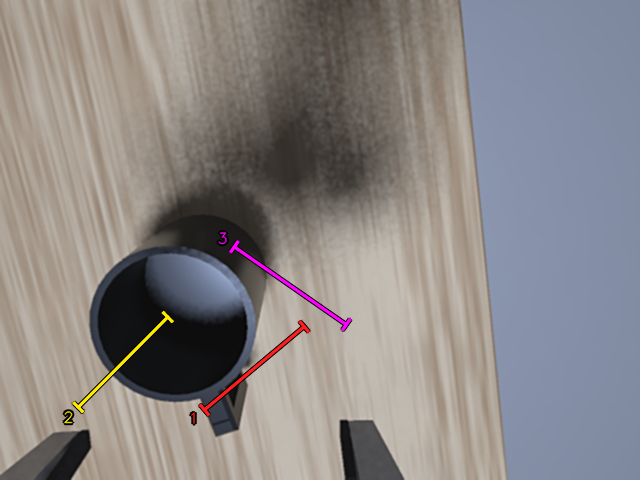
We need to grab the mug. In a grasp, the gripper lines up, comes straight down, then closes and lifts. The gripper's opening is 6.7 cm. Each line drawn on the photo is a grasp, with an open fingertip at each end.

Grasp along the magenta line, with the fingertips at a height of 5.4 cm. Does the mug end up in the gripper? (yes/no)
no
